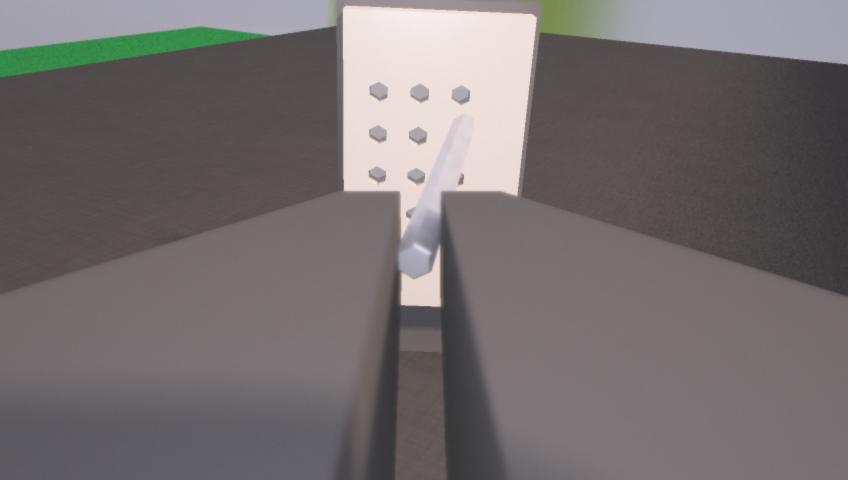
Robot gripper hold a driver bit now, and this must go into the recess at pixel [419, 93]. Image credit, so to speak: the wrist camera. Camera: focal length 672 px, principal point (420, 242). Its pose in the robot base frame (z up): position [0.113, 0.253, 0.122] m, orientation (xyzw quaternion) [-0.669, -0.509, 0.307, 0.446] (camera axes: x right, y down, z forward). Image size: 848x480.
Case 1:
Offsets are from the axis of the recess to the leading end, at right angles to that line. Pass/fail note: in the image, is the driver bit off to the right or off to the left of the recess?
Off to the right
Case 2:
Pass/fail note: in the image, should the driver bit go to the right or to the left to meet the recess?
To the left
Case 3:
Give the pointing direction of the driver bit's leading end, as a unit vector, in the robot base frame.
[-0.90, 0.43, 0.00]
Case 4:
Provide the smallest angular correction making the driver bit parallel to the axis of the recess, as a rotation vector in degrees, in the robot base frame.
[0, 0, 8]
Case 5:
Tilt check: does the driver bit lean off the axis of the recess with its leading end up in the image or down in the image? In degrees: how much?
0°
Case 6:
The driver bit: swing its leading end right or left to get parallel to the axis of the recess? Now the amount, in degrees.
8° left
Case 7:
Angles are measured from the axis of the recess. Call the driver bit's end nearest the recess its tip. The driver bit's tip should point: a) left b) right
a
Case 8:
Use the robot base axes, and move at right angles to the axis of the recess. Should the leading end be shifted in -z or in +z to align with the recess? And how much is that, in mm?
2.5 mm -z
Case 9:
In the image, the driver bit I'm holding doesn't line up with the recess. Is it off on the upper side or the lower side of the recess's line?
upper
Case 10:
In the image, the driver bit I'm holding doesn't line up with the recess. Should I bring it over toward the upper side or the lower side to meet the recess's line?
lower
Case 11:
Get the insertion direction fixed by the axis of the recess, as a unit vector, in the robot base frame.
[-0.96, 0.29, 0.00]
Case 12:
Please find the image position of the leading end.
(464, 124)
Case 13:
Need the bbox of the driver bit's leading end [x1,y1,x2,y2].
[453, 113, 474, 135]
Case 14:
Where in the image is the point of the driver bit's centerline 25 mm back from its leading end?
(449, 165)
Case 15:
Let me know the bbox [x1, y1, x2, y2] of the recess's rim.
[410, 83, 429, 103]
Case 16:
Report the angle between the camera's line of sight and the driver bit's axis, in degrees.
15
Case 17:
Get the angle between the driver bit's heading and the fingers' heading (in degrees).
8
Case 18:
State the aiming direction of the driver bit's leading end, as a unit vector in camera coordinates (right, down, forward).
[0.15, -0.40, 0.90]
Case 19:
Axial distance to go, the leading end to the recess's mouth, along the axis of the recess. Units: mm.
Can't tell exactly when looking along the axis: about 25 to 42 mm. A side view would help.
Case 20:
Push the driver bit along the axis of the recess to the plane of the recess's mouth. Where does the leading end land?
(454, 84)
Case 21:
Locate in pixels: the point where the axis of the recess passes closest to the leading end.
(419, 136)
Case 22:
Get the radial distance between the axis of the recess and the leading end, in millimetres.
8.4
